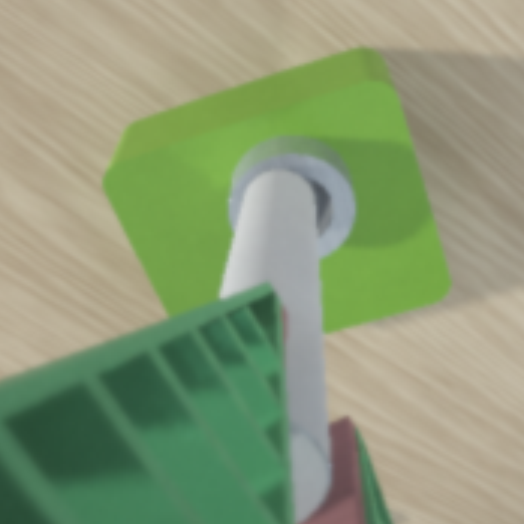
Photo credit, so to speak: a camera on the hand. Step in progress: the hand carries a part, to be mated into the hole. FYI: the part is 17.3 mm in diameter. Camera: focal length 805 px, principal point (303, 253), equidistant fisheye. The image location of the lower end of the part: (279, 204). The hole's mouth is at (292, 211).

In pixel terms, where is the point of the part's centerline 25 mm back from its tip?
(276, 238)
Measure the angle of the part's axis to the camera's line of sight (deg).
16
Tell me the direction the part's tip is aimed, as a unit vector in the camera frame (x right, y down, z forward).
[0.00, -0.34, 0.94]
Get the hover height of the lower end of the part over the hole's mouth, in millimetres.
4.2
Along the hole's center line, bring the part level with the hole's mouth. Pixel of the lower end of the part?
(279, 196)
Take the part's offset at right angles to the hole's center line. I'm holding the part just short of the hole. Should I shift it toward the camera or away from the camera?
I should shift it away from the camera.
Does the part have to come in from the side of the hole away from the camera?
No
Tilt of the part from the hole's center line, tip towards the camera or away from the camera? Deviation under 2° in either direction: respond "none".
away
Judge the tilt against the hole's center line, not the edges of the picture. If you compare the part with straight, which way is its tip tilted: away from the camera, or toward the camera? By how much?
Away from the camera, 12 degrees
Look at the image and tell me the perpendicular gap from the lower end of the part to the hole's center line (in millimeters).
5.1
